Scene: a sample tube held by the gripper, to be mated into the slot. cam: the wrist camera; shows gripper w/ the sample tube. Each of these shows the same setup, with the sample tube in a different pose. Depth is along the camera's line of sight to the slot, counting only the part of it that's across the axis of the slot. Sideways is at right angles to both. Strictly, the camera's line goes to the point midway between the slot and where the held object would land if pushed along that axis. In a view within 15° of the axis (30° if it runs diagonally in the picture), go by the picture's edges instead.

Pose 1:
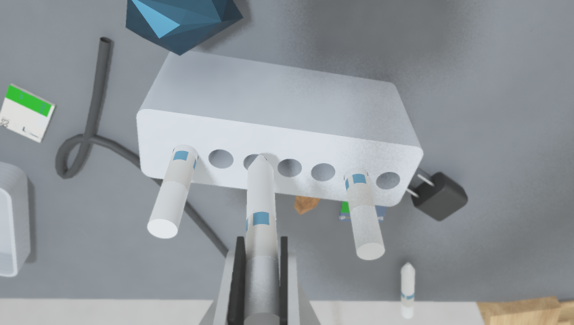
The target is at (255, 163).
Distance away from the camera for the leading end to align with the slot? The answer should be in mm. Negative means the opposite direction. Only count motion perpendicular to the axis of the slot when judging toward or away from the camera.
+6.4
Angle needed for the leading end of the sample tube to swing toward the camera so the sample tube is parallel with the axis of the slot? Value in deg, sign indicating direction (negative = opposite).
+2
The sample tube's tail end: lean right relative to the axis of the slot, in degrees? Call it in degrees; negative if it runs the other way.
+3
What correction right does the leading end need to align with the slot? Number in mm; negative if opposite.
-1.8

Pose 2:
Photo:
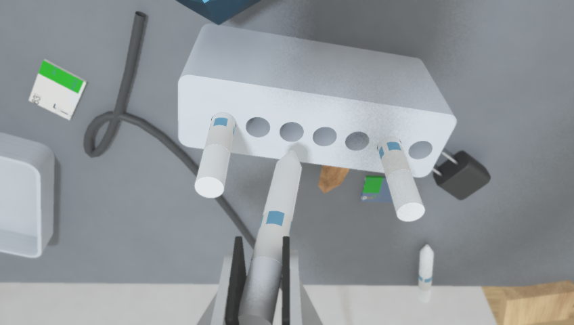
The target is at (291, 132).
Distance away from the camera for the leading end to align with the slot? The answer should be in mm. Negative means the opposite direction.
0.0
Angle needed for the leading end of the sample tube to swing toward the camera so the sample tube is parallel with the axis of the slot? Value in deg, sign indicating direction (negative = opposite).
-1
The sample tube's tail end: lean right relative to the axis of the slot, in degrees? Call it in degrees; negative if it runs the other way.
-9
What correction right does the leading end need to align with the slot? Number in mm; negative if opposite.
-0.1

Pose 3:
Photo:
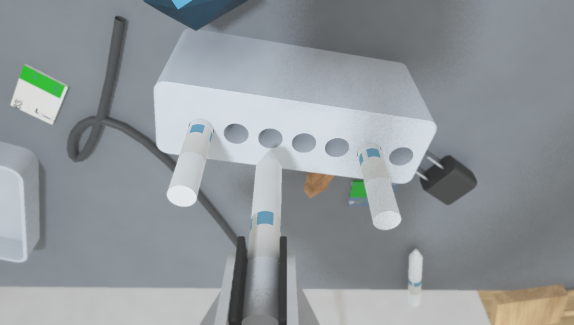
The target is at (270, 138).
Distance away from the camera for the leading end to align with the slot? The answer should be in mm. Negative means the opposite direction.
0.0
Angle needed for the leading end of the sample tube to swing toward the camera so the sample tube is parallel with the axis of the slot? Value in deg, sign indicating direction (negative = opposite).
0
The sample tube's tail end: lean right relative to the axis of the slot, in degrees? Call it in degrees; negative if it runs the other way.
0
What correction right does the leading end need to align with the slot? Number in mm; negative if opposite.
0.0

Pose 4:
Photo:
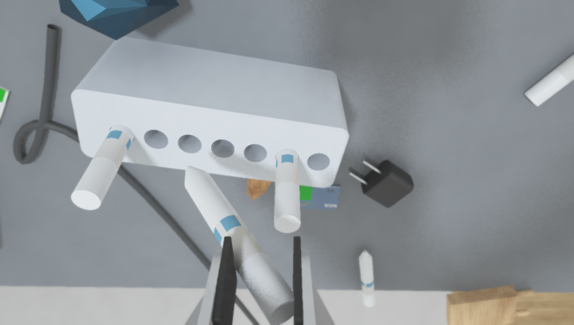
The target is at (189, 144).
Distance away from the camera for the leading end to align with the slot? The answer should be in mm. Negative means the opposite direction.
+6.5
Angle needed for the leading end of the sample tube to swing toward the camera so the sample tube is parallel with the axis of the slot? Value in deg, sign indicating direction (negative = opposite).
+14
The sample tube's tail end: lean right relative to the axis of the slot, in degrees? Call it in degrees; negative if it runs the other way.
+29
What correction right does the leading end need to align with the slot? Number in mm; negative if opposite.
-2.6

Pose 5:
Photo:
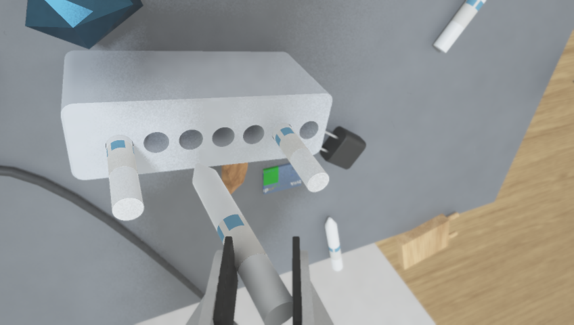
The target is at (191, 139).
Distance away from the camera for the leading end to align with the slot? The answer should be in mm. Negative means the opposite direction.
+2.5
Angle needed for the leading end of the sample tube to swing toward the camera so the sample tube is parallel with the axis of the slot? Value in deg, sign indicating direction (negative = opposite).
-1
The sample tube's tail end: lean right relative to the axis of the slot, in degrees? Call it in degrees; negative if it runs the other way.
+5
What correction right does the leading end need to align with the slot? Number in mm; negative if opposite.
+1.2
